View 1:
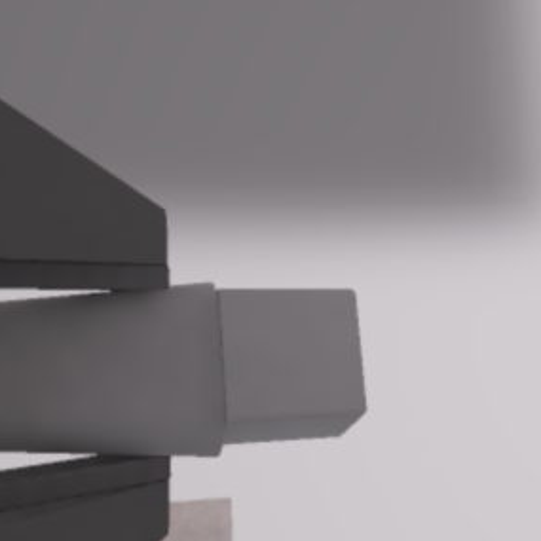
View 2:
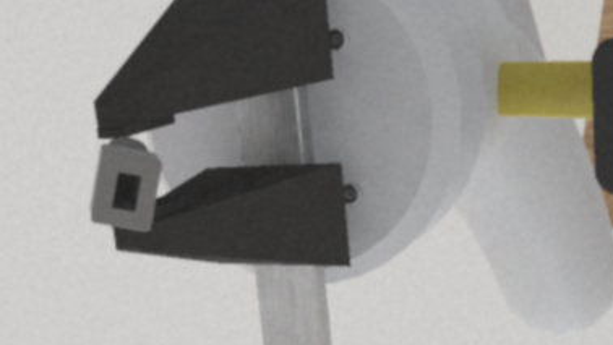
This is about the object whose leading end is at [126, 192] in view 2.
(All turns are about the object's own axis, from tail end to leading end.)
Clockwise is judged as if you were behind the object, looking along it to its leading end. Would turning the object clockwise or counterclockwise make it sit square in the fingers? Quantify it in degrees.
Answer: Clockwise, 18 degrees
